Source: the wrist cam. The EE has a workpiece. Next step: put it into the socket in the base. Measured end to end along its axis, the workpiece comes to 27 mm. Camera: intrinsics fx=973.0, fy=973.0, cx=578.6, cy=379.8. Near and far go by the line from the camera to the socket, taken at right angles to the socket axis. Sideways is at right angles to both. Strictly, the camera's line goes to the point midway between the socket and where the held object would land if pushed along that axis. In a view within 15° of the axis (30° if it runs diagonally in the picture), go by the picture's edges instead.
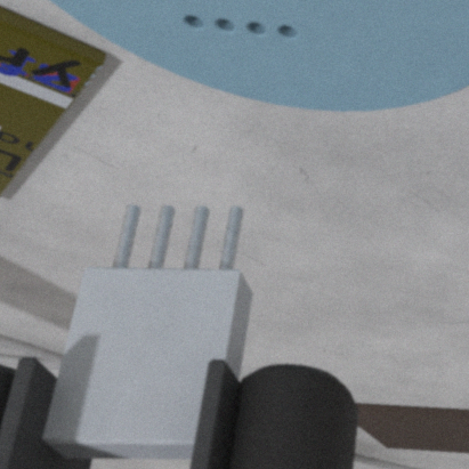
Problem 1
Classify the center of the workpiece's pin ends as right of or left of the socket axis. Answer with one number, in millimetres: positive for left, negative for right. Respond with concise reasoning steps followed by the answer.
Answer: Tip at (185, 209), socket at (241, 27)
Gap along the axis ≈ 23.8 mm
Pushed straight in, it lands at (235, 29)
Its miss has a component of 5.3 px left
Scale that way ≈ 9.74 px/mm
Offset = 5.3 / 9.74 = 0.5 mm
Answer: 0.5

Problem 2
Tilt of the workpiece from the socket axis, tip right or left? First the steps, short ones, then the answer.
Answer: Tip at (185, 209)
20 mm back along its center line: (149, 385)
If it were straight, that would be at (135, 387)
The difference has a component of 12.6 px right
At about 11.48 px/mm, that's 12.6 / 11.48 = 1.1 mm
Its back end leans asin(1.1 / 20) = 3° that way, so its tip points left
Answer: Left

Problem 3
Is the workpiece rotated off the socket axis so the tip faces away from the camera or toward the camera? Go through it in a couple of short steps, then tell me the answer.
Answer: Tip at (185, 209)
20 mm back along its center line: (149, 385)
If it were straight, that would be at (135, 387)
The difference has a component of 4.7 px toward the camera
At about 3.32 px/mm, that's 4.7 / 3.32 = 1.4 mm
Its back end leans asin(1.4 / 20) = 4° that way, so its tip points away from the camera
Answer: Away

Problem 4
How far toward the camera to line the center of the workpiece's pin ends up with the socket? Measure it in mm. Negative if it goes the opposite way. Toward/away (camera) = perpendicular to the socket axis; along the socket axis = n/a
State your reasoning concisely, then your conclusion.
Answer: Tip at (185, 209), socket at (241, 27)
Gap along the axis ≈ 23.8 mm
Pushed straight in, it lands at (235, 29)
Its miss has a component of 3.3 px away from the camera
Scale that way ≈ 5.62 px/mm
Offset = 3.3 / 5.62 = 0.6 mm
Answer: 0.6

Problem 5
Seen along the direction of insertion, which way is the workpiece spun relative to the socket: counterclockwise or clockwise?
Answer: It's spun counterclockwise.

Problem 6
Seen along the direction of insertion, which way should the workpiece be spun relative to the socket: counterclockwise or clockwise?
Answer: It should be spun clockwise.
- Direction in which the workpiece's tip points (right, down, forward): [0.00, -0.91, 0.42]
